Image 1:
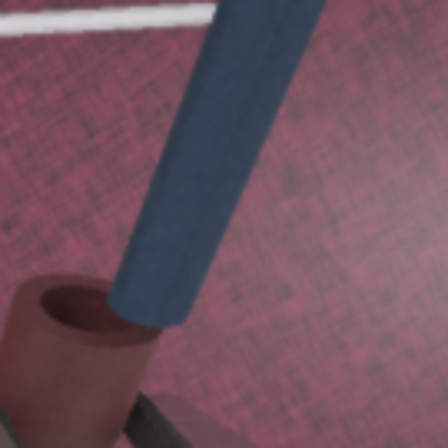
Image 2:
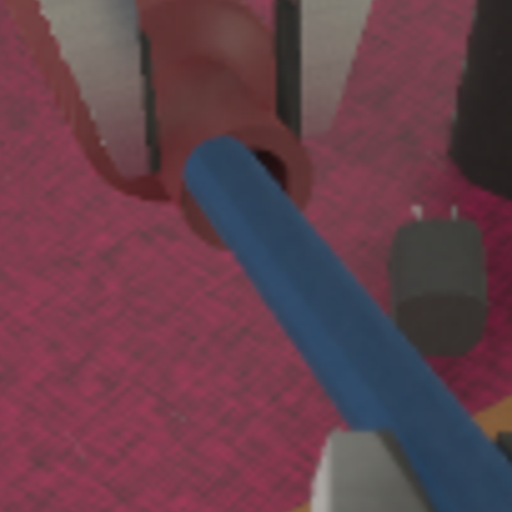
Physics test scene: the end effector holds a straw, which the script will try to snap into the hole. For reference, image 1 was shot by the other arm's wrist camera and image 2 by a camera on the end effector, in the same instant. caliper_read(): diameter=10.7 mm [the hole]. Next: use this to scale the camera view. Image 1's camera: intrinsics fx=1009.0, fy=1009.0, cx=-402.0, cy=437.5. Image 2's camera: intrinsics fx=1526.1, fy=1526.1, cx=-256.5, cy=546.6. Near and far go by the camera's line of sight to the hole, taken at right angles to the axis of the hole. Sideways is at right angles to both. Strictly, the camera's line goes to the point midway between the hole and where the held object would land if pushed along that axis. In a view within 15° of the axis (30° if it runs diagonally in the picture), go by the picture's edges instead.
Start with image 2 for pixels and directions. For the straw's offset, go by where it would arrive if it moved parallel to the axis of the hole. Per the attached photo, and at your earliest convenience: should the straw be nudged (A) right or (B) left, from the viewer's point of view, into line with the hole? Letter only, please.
A
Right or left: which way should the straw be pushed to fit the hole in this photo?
It should be pushed to the right.
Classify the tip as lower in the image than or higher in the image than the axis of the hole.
higher
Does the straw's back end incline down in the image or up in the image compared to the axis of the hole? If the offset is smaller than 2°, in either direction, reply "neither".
neither
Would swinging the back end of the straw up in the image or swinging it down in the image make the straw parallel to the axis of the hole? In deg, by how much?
down, 1°
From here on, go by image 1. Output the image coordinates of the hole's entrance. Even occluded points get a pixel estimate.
(87, 308)
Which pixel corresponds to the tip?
(147, 307)
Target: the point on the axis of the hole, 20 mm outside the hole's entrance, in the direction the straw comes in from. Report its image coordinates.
(146, 142)
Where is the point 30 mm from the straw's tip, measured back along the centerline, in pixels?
(260, 28)
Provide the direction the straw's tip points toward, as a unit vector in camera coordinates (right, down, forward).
[0.00, 0.77, 0.63]
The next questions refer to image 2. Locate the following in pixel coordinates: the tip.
(217, 169)
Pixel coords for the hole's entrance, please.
(246, 189)
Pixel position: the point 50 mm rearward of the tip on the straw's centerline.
(342, 336)
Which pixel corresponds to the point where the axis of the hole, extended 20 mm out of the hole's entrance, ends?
(291, 248)
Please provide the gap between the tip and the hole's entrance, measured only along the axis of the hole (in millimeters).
3.0 mm
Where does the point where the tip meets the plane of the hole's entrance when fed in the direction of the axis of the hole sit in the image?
(212, 161)
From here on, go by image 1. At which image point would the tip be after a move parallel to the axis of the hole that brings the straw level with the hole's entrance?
(138, 329)
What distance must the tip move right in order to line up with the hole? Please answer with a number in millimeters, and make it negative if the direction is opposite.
-5.8
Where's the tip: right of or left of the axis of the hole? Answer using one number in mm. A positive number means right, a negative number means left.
5.8
